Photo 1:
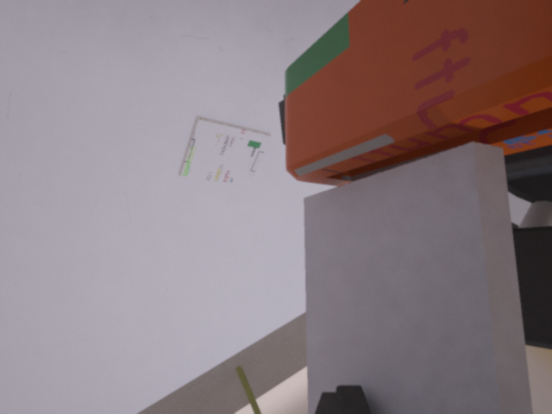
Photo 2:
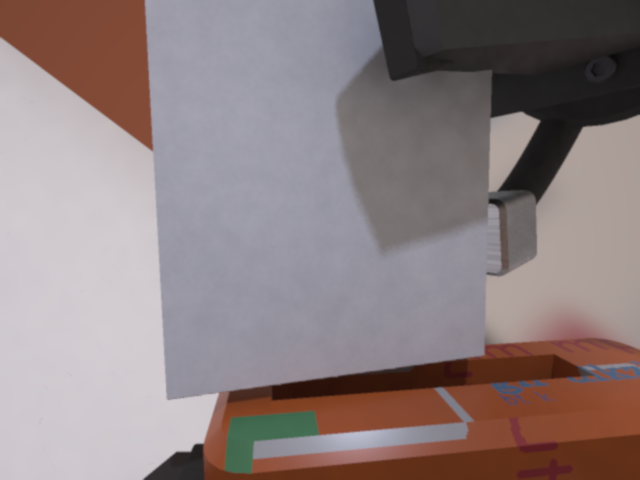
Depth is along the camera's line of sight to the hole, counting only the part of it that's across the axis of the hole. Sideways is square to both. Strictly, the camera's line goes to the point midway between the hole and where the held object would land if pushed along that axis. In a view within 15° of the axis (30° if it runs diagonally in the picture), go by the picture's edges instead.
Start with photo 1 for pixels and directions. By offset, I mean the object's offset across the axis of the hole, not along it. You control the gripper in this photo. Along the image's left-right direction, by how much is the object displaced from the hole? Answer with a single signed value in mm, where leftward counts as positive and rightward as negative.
+13 mm
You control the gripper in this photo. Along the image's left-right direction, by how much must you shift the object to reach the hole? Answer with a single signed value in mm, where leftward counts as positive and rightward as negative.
-13 mm
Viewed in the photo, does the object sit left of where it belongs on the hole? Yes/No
Yes
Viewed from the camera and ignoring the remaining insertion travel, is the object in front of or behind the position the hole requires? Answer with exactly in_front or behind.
behind
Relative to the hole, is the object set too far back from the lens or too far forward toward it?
Too far back from the lens, 9 mm.
